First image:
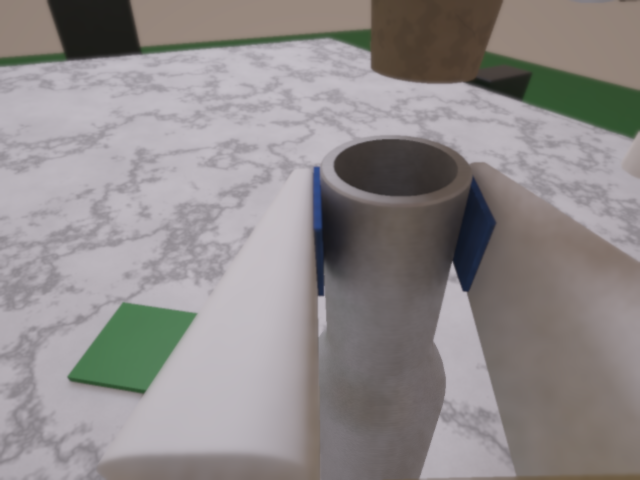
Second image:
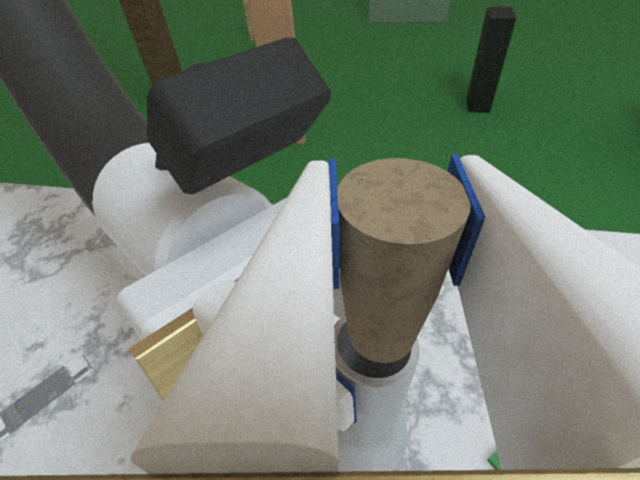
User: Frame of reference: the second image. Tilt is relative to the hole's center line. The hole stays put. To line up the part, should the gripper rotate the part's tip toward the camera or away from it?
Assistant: Rotate the tip 4° toward the camera.

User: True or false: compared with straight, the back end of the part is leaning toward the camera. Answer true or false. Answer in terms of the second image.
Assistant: true

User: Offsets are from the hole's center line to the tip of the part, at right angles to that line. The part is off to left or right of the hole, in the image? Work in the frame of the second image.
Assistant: Right

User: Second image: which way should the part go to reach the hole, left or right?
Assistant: left

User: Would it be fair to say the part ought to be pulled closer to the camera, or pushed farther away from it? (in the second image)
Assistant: pushed

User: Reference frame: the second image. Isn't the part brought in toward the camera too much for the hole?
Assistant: Yes
